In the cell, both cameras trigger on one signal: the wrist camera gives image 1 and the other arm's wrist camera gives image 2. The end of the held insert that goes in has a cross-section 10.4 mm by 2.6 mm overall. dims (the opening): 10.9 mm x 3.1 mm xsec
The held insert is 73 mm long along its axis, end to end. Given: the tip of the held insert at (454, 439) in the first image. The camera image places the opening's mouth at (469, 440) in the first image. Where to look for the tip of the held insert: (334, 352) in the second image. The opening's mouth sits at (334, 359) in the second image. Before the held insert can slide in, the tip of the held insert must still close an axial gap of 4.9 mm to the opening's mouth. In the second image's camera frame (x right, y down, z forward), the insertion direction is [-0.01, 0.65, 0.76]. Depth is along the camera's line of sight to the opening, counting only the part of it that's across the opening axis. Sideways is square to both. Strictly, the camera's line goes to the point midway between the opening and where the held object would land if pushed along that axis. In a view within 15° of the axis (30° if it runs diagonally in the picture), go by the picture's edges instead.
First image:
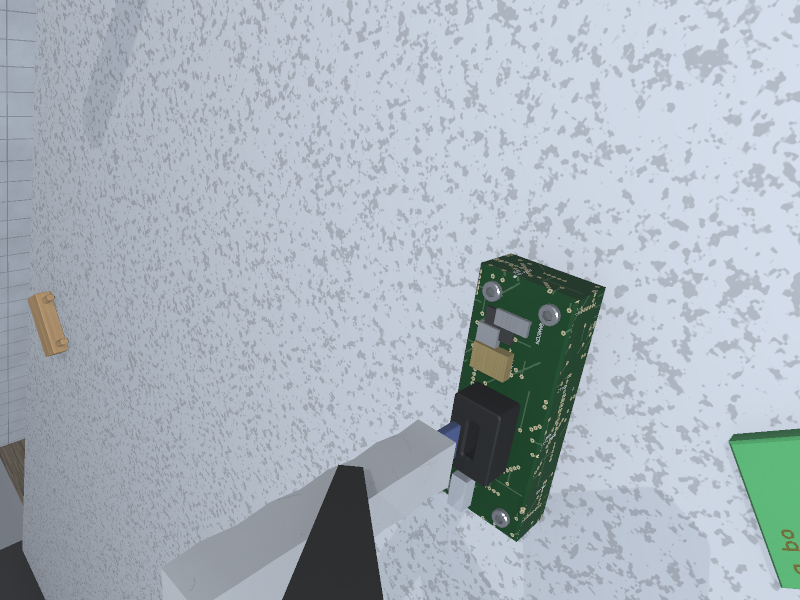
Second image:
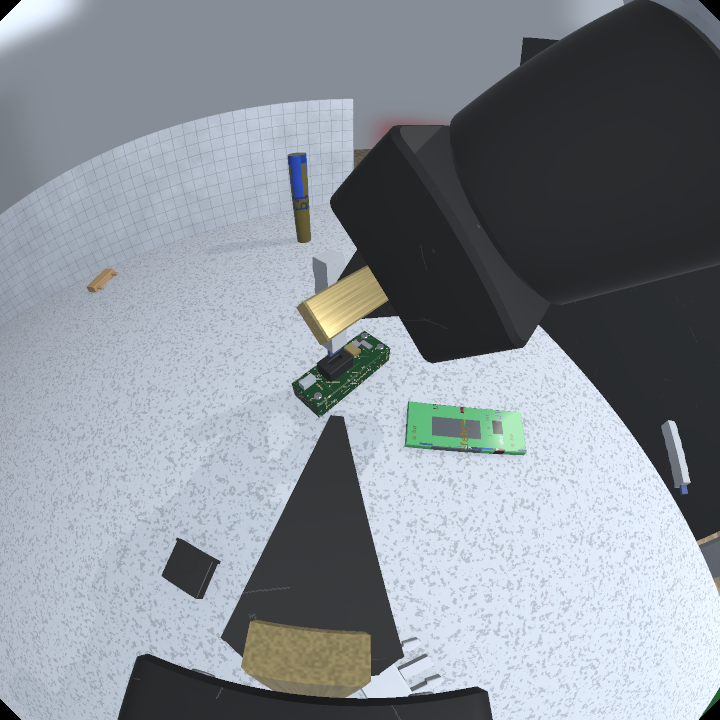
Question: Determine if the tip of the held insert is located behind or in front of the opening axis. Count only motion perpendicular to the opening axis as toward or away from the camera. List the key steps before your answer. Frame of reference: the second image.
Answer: The second image: leading end at (334, 352), opening at (334, 359)
The first image: leading end at (454, 439), opening at (469, 440)
Let g be the gap along the axis, d the offset away from the second image's camera, and s the offset to the right in the second image
s ≈ 0.2 mm
In the second image it looks 4.9 mm out along the axis: 0.65 g + 0.76 d = 4.9
In the first image it looks -2.3 mm across the axis (down is positive): -1.0 d + 0.09 s = -2.3
Solving: g = 4.8 mm, d = 2.3 mm
Answer: behind
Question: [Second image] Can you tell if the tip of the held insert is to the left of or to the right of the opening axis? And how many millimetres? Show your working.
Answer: Leading end at (334, 352), opening at (334, 359)
Gap along the axis ≈ 4.9 mm
Pushed straight in, it lands at (335, 357)
Its miss has a component of 0.2 px to the right
Scale that way ≈ 1.47 px/mm
Offset = 0.2 / 1.47 = 0.1 mm
Answer: right, 0.1 mm
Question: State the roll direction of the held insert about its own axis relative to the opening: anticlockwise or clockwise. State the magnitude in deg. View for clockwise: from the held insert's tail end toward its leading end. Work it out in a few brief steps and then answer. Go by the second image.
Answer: Across its leading end, its midline runs from (329, 356) to (340, 348)
Matched to the opening, that would run from (329, 356) to (340, 348)
So it's rolled about 0°
Answer: 0°
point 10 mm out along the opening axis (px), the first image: (445, 456)
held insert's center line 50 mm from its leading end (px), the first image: (293, 542)
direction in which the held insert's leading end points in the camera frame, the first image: [0.67, -0.23, 0.71]
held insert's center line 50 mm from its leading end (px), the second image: (330, 291)
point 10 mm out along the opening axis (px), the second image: (334, 349)
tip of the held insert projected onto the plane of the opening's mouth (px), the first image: (465, 432)
